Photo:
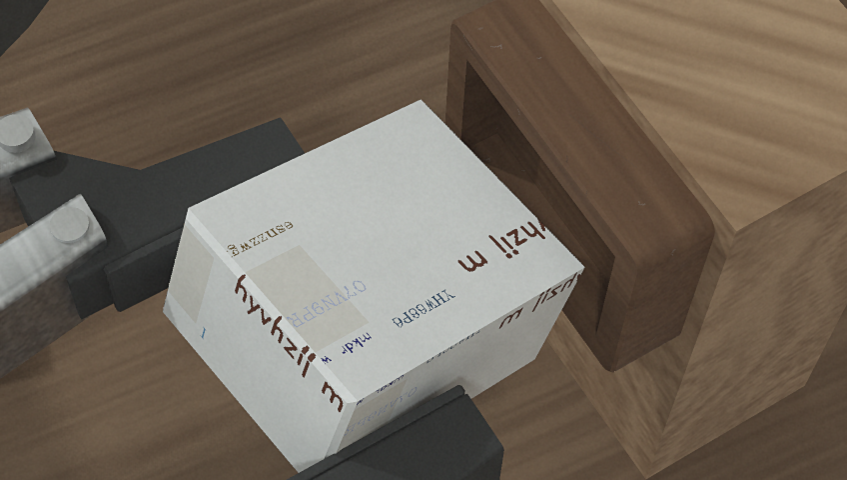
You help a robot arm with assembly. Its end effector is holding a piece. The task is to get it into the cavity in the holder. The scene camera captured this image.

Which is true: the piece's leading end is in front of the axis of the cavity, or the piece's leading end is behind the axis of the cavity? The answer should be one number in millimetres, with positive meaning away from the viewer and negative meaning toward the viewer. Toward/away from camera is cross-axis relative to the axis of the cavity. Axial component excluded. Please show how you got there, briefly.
Leading end at (482, 228), cavity at (531, 200)
Gap along the axis ≈ 7.3 mm
Pushed straight in, it lands at (531, 202)
Its miss has a component of 1.3 px away from the viewer
Scale that way ≈ 2.67 px/mm
Offset = 1.3 / 2.67 = 0.5 mm
Answer: 0.5
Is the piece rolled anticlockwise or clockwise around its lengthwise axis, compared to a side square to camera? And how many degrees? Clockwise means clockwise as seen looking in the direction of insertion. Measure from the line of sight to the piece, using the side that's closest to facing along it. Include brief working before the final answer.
Across its leading end, its midline runs from (409, 152) to (559, 308)
Square to the camera, that would run from (427, 127) to (536, 329)
So it's rolled about 24° anticlockwise
Answer: anticlockwise, 24 degrees
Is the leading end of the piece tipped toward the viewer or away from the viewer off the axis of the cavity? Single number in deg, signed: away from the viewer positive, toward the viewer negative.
19
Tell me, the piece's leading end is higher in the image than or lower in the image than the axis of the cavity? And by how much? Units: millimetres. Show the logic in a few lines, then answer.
Leading end at (482, 228), cavity at (531, 200)
Gap along the axis ≈ 7.3 mm
Pushed straight in, it lands at (531, 202)
Its miss has a component of 1.5 px toward the bottom of the picture
Scale that way ≈ 7.96 px/mm
Offset = 1.5 / 7.96 = 0.2 mm
Answer: lower, 0.2 mm
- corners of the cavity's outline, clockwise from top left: (466, 59), (615, 256), (595, 338), (459, 152)
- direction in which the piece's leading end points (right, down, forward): [0.72, -0.38, 0.58]
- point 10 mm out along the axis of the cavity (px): (464, 235)
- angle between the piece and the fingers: 19 degrees
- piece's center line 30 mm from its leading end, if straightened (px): (271, 339)
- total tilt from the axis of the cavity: 19 degrees
